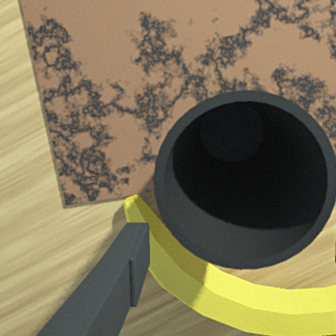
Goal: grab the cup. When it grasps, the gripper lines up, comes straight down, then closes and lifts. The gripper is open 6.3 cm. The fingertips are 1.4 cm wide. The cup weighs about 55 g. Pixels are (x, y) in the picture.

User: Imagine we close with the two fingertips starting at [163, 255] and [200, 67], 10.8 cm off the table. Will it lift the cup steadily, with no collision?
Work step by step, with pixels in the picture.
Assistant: Way in: clear.
Between the pads: nothing. They close 0.3 cm short of it.
Answer: No
